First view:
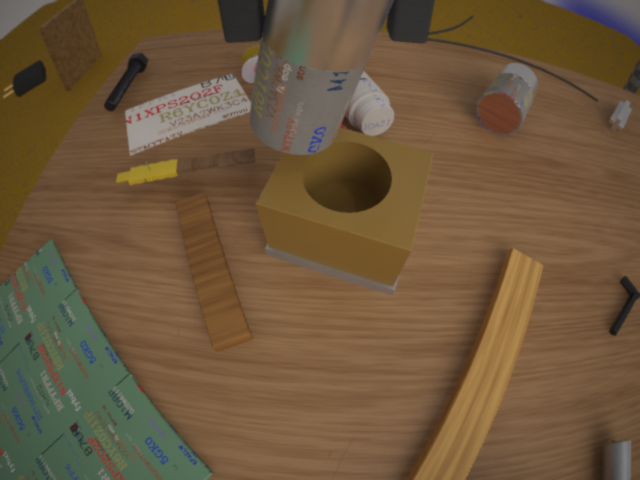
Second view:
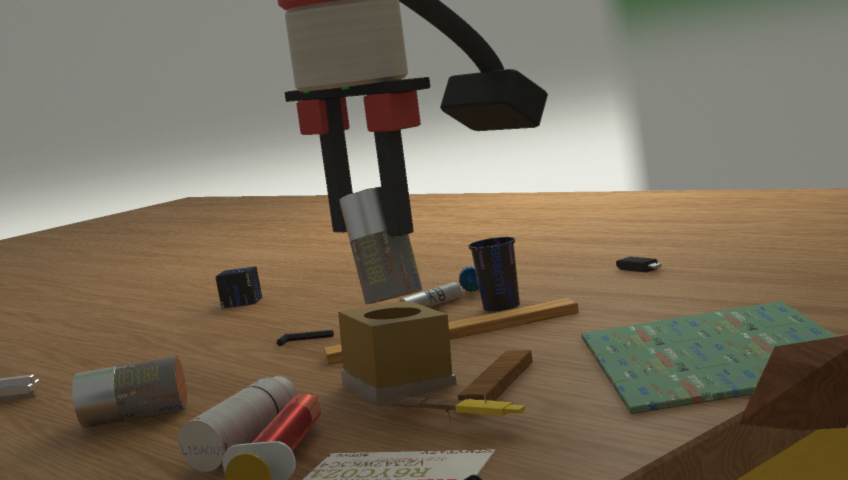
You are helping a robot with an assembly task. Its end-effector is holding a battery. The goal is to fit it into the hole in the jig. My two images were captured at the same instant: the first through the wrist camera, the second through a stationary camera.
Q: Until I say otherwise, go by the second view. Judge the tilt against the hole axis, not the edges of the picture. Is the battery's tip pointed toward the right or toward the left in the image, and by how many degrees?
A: Toward the right, 9°
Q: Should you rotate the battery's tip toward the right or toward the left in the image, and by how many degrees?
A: Toward the left, 9°
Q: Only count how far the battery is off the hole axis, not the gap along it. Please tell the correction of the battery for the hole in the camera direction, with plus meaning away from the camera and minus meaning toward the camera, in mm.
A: +24 mm
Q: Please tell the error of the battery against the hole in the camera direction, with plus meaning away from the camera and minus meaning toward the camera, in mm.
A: -24 mm
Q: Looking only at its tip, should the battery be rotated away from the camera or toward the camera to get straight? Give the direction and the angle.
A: Away from the camera, 11°
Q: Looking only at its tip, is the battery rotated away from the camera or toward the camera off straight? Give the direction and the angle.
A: Toward the camera, 11°
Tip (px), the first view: [293, 121]
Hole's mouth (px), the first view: [347, 174]
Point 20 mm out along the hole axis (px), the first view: [350, 137]
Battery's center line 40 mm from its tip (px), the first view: [320, 29]
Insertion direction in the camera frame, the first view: [0.01, 0.48, 0.88]
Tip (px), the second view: [394, 297]
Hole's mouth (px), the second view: [392, 313]
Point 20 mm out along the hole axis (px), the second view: [389, 279]
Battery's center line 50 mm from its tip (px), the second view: [372, 211]
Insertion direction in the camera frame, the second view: [0.08, 0.99, 0.13]
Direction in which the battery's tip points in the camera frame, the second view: [0.25, 0.97, -0.06]
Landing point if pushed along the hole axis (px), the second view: [396, 321]
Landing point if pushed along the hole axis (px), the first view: [295, 146]
